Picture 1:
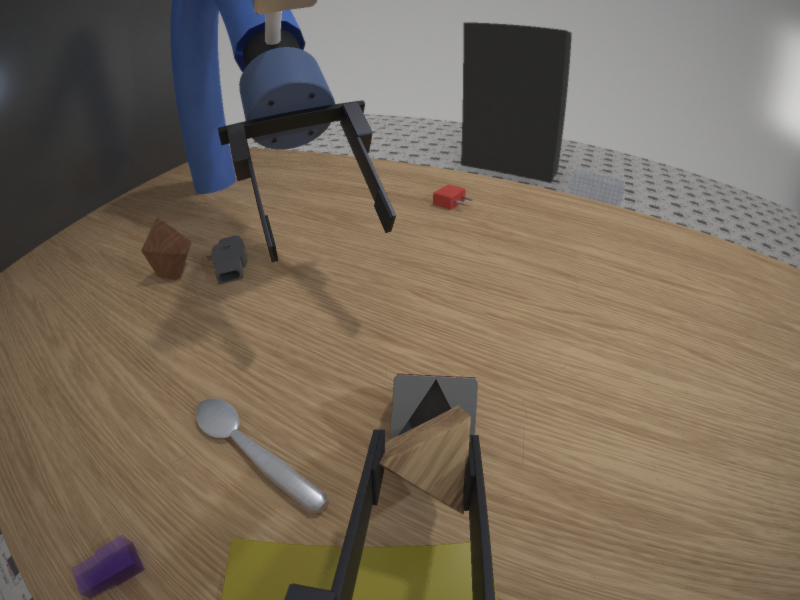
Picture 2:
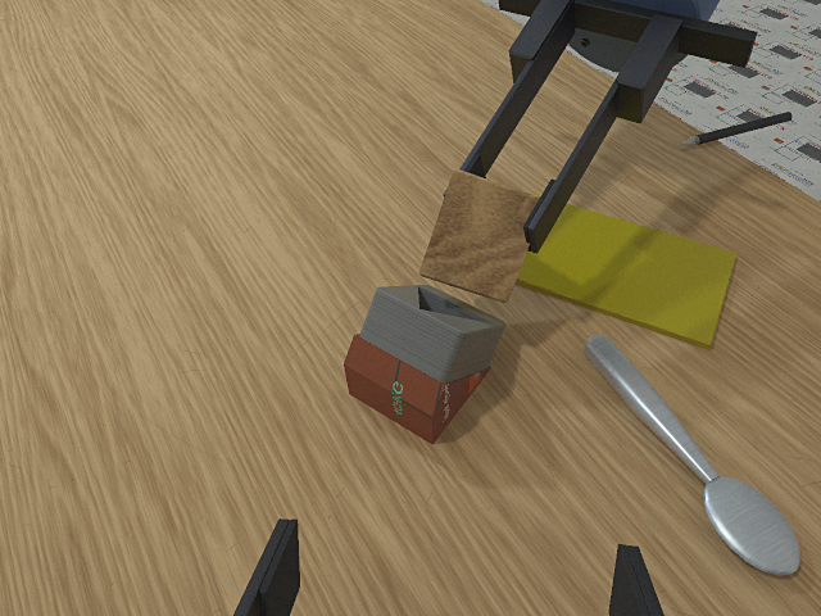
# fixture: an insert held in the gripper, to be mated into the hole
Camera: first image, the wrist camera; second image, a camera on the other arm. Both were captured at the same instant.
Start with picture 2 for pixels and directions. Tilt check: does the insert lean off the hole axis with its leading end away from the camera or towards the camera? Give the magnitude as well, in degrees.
Towards, 3°

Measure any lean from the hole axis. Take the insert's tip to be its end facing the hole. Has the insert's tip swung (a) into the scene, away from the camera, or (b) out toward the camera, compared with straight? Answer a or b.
b

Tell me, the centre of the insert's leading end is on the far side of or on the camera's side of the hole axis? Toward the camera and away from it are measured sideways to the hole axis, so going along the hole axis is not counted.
Far side

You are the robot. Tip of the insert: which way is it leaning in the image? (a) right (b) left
a

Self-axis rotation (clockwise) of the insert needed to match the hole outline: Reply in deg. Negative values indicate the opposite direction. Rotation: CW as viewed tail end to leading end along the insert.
-29

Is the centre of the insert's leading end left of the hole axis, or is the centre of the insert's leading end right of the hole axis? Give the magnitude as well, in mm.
Right, 3.1 mm
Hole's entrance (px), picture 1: (433, 424)
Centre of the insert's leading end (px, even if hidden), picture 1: (432, 443)
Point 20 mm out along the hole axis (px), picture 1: (432, 428)
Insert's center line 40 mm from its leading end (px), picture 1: (436, 462)
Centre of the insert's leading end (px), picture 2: (460, 285)
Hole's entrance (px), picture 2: (444, 306)
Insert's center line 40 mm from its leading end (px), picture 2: (489, 201)
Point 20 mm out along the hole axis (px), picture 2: (460, 264)
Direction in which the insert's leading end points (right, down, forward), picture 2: [-0.32, 0.93, 0.19]
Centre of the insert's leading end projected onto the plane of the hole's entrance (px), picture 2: (452, 304)
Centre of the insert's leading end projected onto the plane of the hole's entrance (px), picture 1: (432, 441)

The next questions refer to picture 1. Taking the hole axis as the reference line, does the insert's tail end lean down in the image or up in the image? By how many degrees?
Down, 2°
